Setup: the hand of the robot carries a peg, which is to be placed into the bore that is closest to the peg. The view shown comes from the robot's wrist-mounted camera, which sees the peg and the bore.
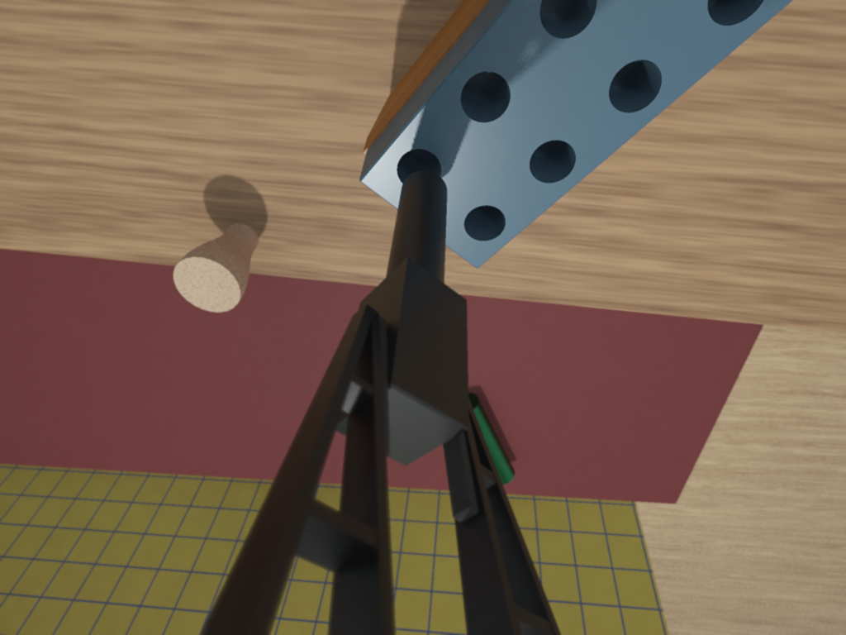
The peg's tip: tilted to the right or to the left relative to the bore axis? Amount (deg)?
2° right
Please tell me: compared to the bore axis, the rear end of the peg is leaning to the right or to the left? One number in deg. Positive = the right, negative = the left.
-2
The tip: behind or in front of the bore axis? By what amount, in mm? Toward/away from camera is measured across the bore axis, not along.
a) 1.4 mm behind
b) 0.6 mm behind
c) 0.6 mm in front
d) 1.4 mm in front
a
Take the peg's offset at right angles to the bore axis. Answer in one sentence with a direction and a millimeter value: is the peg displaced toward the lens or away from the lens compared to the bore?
It is displaced 1.4 mm away from the lens.
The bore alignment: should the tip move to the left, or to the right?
Left
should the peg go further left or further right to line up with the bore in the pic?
further left
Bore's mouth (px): (419, 170)
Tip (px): (424, 192)
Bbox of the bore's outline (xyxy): [396, 148, 441, 190]
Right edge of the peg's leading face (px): (447, 193)
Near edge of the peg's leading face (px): (425, 170)
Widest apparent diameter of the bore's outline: 45 px
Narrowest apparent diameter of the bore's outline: 42 px
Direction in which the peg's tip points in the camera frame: [0.05, -0.67, 0.74]
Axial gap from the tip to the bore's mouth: 13.1 mm
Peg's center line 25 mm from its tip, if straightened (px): (422, 231)
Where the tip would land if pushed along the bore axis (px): (425, 174)
